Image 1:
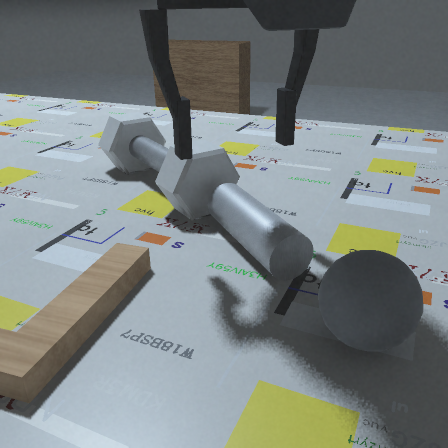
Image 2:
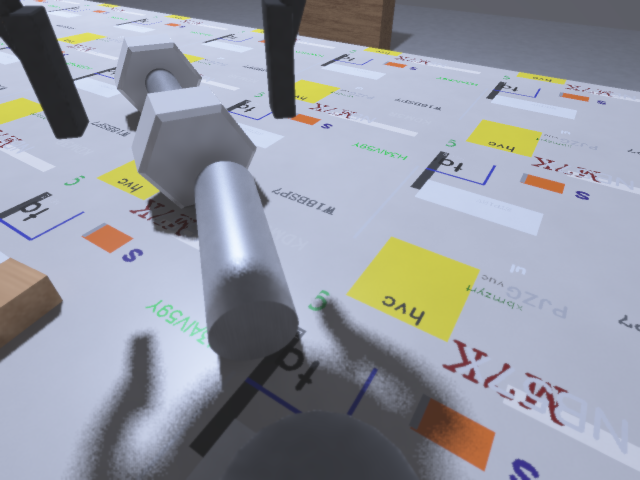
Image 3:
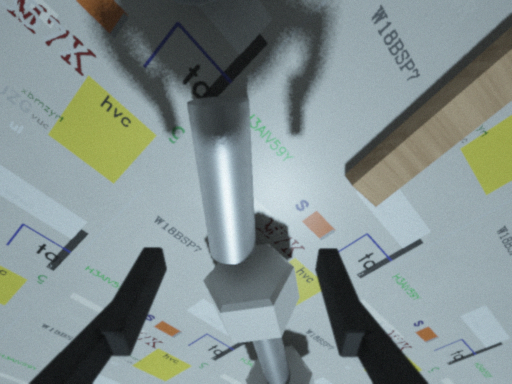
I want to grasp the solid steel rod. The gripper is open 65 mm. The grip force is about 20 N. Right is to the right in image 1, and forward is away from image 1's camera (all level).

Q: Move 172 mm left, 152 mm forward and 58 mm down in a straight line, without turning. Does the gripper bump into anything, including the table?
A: Yes.
